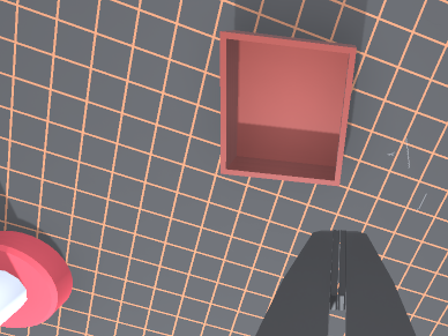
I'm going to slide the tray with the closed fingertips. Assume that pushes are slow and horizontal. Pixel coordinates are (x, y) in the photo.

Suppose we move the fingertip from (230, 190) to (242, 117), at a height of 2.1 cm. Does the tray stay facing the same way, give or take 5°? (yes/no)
no
